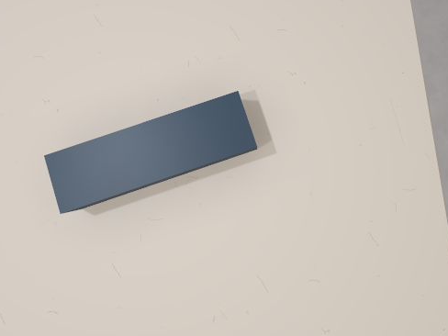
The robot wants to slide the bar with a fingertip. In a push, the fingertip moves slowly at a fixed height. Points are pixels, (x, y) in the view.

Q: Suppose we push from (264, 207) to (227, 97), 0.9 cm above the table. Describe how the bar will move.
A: It slides, and turns counterclockwise by about 35° (seen from above).
